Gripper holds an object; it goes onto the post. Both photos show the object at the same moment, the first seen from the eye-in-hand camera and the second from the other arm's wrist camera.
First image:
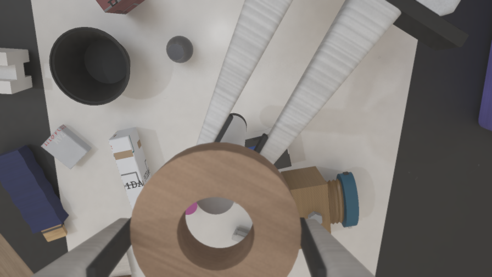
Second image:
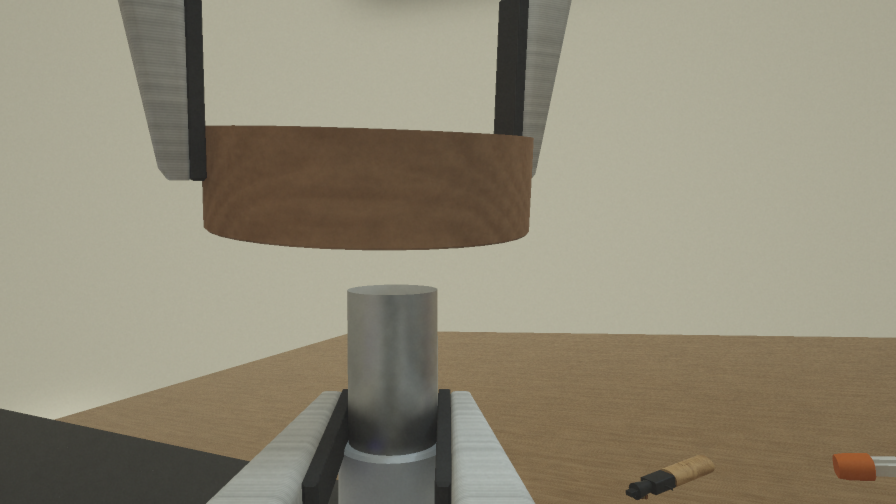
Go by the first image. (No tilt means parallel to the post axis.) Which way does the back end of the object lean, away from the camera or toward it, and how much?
Toward the camera, 6.0 degrees.
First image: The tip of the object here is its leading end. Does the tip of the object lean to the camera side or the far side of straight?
It leans to the far side, by 6.0°.
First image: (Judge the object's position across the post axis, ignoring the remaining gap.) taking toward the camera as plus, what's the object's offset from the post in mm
-2 mm
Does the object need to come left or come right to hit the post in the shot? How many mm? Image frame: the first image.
Left, 3 mm
